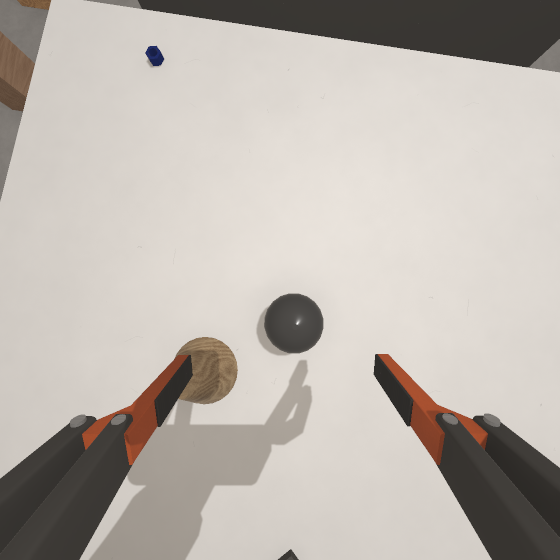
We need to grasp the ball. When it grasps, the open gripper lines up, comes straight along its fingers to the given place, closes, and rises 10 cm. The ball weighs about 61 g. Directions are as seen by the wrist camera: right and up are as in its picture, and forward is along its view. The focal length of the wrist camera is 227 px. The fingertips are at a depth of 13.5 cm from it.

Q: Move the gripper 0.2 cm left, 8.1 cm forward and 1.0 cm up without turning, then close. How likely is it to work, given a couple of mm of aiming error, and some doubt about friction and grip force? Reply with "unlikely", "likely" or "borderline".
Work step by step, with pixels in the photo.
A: Open fingertips: (223, 322) and (336, 321)
Their height above the table: 3.7 cm
Way in: clear.
The fingers overlap it by 2.1 cm from their tips.
Width at the pads: 5.5 cm
Once gripped, the pads press on it about 10° from head-on.
Weight: about 61 g
Center of mass: (293, 322)
The pads can hold that.
Answer: likely

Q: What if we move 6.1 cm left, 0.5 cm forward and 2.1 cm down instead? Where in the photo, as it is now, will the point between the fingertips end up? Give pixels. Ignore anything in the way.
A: (182, 395)

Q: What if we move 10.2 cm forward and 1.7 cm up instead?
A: (281, 311)
